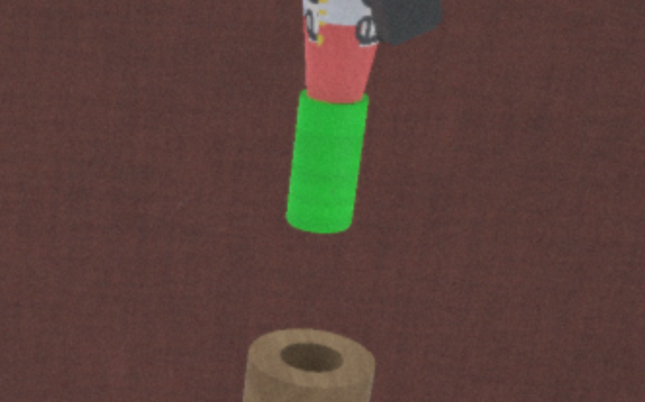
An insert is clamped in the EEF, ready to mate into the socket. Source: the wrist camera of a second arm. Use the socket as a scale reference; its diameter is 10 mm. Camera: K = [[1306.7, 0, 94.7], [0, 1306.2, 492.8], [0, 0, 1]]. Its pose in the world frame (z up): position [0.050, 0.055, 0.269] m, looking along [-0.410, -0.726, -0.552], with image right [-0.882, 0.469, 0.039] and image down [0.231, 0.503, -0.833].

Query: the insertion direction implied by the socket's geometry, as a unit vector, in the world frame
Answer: [0.00, 0.00, -1.00]
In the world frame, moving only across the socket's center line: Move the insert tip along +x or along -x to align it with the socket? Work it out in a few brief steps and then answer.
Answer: Move right ≈ 1.9 mm, along [-0.77, 0.63, 0.00]
Move to the far side ≈ 0.9 mm, along [-0.63, -0.77, 0.00]
x: 1.9 × -0.77 + 0.9 × -0.63 = -2.0 mm
=> -x
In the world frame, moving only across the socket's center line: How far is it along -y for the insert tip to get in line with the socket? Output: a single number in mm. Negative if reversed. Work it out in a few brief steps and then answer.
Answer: Move right ≈ 1.9 mm, along [-0.77, 0.63, 0.00]
Move to the far side ≈ 0.9 mm, along [-0.63, -0.77, 0.00]
y: 1.9 × 0.63 + 0.9 × -0.77 = 0.5 mm
=> -0.5
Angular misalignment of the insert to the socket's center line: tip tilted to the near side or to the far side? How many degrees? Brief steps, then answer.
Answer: Tip at [318, 221]
20 mm back along its center line: [335, 84]
If it were straight, that would be at [337, 85]
The difference has a component of 1.2 px to the far side
At about 2.03 px/mm, that's 1.2 / 2.03 = 0.6 mm
Its tail end leans asin(0.6 / 20) = 2° that way, so its tip points to the near side
=> Near side, 2°
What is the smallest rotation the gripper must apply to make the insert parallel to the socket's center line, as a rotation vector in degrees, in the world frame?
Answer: [-2, 0, 0]
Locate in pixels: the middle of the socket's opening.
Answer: [311, 357]
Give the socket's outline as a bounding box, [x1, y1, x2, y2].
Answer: [279, 342, 343, 372]
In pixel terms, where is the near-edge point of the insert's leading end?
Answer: [316, 232]
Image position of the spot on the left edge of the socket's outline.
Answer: [279, 353]
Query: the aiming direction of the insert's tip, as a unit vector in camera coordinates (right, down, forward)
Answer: [-0.03, 0.85, 0.53]
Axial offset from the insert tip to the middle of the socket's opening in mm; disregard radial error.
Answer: 22.6 mm
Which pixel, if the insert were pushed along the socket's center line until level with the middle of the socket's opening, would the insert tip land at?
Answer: [299, 358]
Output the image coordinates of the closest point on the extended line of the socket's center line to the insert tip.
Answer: [331, 221]
